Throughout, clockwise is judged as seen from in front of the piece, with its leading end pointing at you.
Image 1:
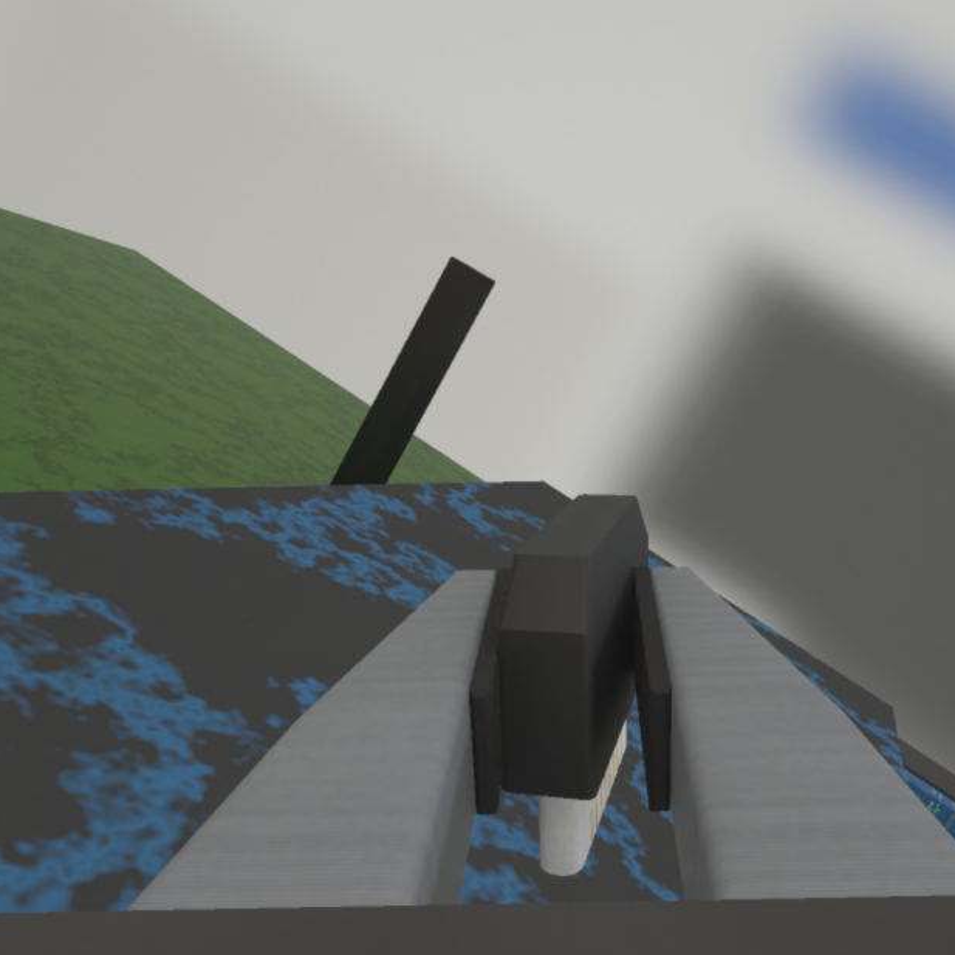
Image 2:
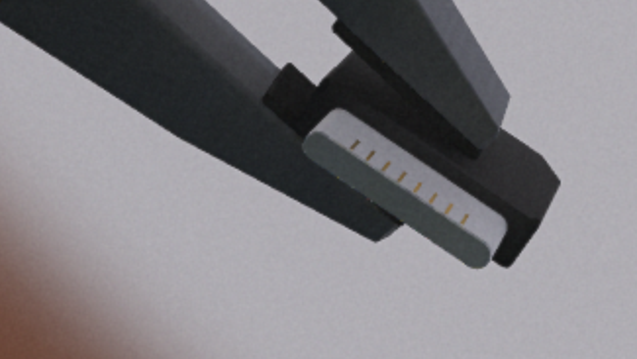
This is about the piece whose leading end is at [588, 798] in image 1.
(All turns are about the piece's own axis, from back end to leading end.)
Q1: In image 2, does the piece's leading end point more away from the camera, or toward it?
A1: Toward
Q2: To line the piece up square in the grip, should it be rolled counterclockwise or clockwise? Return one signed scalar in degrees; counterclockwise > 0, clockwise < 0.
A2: -12.4
